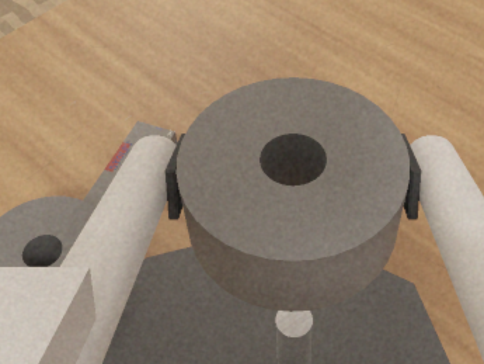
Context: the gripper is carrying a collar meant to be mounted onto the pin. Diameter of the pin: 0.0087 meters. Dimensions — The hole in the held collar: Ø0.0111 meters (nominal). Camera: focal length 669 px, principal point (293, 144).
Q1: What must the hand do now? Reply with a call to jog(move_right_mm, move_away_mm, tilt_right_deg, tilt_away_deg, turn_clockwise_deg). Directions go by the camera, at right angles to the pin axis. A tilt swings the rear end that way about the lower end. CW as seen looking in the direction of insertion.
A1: jog(0.2, 0.0, 0, 0, 0)
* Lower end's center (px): (293, 215)
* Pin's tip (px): (294, 319)
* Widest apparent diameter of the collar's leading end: 209 px
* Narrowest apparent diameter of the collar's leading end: 174 px
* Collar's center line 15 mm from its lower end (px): (293, 165)
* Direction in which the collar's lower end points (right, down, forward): [0.00, 0.64, 0.76]
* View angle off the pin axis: 25.5 deg
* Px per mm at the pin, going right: 4.3
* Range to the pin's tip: 16.2 cm
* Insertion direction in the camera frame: [0.00, 0.64, 0.76]
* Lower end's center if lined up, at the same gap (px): (294, 215)
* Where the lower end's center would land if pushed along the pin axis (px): (293, 319)
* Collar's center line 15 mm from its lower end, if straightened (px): (293, 165)
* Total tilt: 0.1 deg
